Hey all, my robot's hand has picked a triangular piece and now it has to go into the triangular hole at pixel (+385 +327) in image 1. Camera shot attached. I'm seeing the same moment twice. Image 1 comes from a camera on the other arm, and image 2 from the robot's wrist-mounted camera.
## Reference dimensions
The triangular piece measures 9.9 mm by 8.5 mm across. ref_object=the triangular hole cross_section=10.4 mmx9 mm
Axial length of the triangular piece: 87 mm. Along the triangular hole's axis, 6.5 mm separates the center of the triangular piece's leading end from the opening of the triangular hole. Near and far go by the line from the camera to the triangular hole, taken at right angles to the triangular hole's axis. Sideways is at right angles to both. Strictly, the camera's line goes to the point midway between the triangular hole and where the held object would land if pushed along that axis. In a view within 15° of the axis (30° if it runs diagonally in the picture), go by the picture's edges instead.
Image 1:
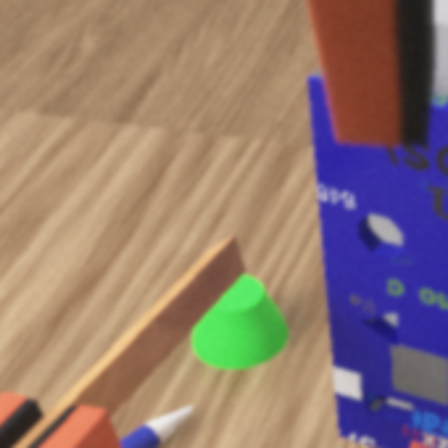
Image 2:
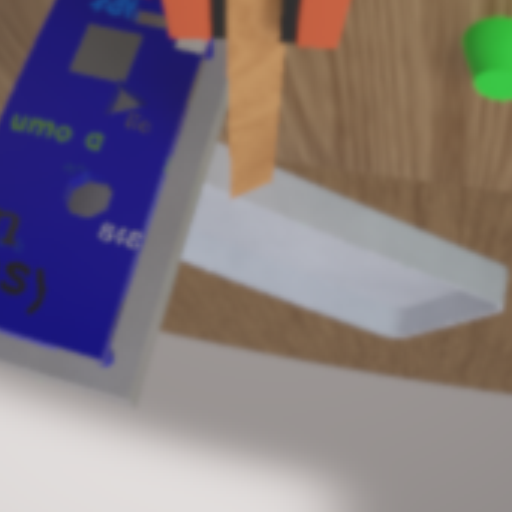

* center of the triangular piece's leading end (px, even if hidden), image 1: (231, 250)
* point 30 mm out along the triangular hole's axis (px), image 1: (321, 413)
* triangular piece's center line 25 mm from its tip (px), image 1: (167, 317)
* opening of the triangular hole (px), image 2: (123, 98)
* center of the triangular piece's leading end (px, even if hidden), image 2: (245, 180)
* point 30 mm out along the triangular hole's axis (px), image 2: (106, 23)
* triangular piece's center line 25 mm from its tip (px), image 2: (246, 123)
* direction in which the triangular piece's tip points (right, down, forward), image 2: [-0.04, 0.48, 0.87]
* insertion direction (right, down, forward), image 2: [-0.04, 0.48, 0.87]
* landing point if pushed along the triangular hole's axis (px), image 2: (245, 193)
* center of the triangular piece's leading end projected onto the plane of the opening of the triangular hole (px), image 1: (247, 234)
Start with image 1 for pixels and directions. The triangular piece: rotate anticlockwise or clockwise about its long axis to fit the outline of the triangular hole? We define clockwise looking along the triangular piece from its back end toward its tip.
clockwise
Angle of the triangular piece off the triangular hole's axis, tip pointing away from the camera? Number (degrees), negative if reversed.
0
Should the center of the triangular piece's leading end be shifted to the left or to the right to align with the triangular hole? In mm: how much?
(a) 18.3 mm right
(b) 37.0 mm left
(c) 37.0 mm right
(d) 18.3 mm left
c
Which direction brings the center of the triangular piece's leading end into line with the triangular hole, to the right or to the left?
right
